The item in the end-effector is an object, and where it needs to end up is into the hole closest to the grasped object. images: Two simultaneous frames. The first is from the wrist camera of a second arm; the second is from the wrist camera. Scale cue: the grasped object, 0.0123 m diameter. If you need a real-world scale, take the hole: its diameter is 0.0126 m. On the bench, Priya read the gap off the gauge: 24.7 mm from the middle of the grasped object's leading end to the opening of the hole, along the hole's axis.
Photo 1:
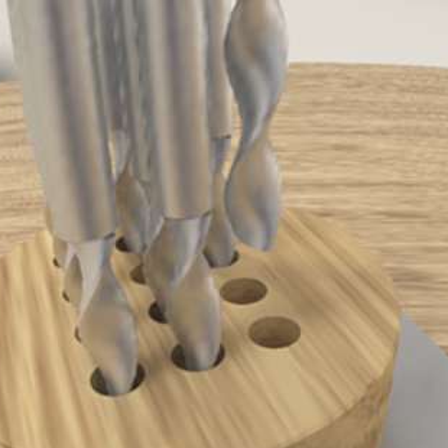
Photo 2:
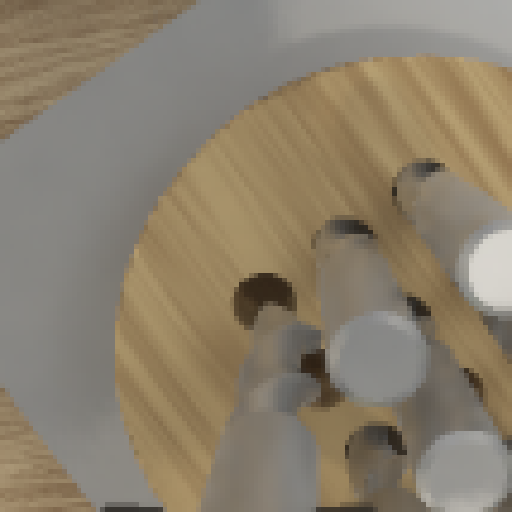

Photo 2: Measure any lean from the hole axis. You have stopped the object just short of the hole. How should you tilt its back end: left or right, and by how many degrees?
Right, 2°

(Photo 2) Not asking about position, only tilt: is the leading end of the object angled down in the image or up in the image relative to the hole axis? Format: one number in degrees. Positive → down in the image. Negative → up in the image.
-1

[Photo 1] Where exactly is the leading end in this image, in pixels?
[252, 239]

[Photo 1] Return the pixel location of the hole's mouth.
[274, 331]

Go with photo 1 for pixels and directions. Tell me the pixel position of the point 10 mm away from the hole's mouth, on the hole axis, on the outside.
[274, 297]

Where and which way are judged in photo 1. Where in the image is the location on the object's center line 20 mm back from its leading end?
[254, 151]

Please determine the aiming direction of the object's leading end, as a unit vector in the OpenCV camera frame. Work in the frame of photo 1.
[-0.03, 0.78, 0.63]

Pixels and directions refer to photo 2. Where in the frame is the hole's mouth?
[264, 303]

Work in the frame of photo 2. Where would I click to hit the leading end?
[288, 329]

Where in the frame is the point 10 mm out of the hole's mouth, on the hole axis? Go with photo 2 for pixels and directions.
[263, 314]

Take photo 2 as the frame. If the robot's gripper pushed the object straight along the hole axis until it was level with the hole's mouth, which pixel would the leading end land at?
[288, 302]

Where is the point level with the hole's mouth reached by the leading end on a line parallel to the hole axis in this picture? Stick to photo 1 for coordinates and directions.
[254, 330]
